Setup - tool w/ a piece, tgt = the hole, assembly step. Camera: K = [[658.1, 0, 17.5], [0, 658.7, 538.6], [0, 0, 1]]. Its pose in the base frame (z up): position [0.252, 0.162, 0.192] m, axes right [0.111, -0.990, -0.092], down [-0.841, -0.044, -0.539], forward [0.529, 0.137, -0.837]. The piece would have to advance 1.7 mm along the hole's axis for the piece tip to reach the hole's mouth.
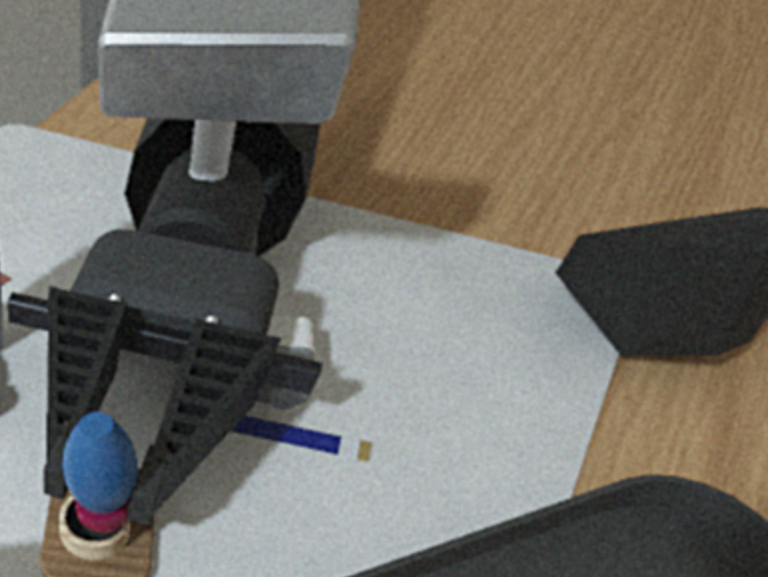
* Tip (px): (105, 516)

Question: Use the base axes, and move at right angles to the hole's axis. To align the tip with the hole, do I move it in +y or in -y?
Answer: +y

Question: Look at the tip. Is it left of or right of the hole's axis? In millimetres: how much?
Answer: Right, 3.4 mm

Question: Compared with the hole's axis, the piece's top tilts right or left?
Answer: Left

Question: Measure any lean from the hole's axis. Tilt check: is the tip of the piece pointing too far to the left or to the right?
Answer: right
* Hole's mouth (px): (94, 516)
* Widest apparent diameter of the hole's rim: 56 px
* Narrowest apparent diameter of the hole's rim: 46 px

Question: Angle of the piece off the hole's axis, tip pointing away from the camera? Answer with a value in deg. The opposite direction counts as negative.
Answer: -1.1

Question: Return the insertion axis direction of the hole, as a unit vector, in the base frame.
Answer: [0.00, 0.00, -1.00]

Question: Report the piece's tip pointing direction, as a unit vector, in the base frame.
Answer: [-0.02, -0.08, -1.00]
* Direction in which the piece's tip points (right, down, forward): [0.17, 0.55, 0.82]

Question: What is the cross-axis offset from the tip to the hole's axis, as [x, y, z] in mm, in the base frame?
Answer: [1.1, 3.5, 0.0]
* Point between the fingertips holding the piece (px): (96, 497)

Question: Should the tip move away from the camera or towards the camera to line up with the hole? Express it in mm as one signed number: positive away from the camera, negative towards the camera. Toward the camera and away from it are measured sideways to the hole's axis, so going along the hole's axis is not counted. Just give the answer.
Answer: 1.2
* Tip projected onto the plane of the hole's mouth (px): (105, 519)
